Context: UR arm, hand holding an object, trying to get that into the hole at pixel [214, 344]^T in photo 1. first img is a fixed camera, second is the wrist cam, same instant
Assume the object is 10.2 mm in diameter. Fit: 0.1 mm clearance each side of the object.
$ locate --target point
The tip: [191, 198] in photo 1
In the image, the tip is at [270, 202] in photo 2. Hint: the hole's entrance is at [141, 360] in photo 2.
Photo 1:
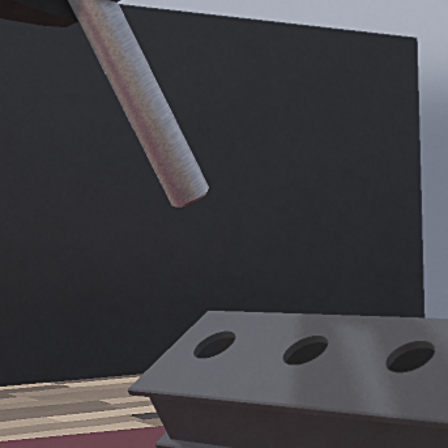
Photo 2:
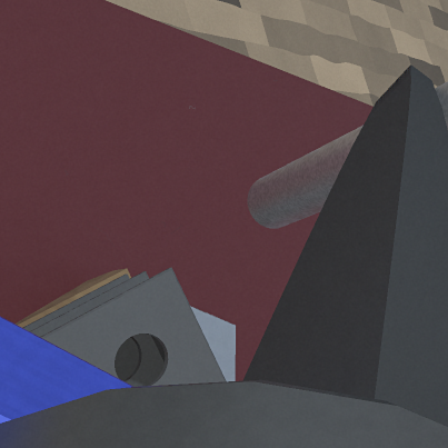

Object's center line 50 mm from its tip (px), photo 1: [100, 17]
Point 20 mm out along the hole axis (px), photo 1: [180, 271]
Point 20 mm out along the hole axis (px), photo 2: [179, 364]
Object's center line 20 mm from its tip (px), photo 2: [320, 180]
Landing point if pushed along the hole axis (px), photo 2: [220, 215]
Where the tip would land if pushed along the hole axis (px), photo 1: [227, 277]
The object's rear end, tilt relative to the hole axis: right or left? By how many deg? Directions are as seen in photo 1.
Left, 2°
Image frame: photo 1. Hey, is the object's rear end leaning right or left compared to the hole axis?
Left
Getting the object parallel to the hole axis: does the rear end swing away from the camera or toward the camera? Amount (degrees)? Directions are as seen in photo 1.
Toward, 5°
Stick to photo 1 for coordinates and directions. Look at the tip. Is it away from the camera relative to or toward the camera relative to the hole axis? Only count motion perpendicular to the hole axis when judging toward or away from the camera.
Away
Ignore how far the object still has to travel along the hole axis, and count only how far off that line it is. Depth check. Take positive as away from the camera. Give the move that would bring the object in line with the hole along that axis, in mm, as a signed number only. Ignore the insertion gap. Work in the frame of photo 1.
-31
